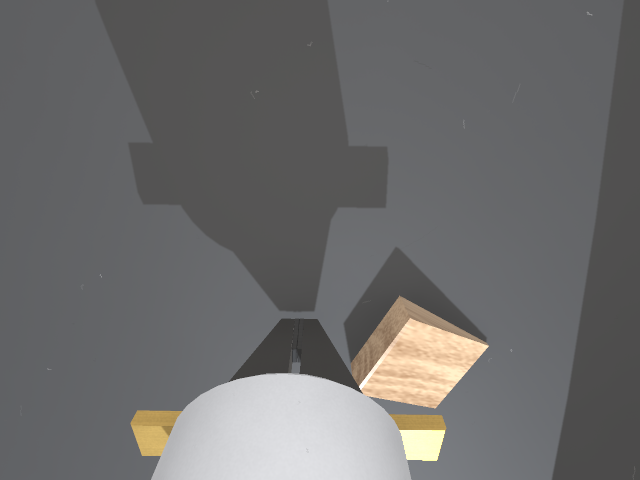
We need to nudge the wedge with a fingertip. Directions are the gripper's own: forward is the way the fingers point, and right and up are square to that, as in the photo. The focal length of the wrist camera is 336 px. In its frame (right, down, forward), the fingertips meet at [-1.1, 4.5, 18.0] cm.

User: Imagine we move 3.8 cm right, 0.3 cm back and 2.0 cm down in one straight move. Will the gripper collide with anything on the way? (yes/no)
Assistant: yes
